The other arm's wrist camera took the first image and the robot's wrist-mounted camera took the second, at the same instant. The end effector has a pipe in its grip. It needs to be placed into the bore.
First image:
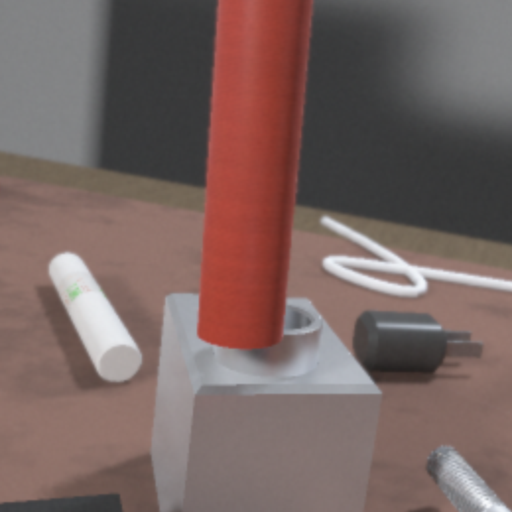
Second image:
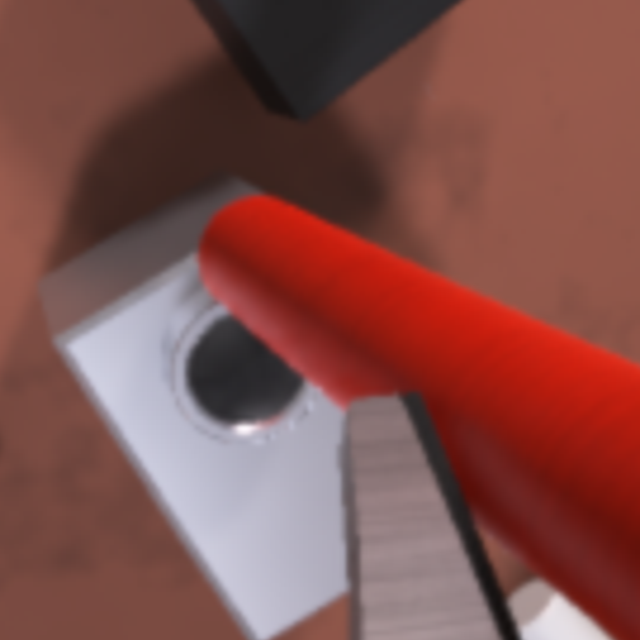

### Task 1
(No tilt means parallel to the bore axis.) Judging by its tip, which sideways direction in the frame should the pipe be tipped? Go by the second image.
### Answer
Right
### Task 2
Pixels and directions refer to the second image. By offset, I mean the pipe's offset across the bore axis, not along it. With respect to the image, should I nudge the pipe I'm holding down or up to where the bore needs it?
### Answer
down
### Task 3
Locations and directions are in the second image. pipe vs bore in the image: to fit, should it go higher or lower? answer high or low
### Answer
low
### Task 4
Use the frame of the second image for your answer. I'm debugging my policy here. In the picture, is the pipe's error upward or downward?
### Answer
Upward
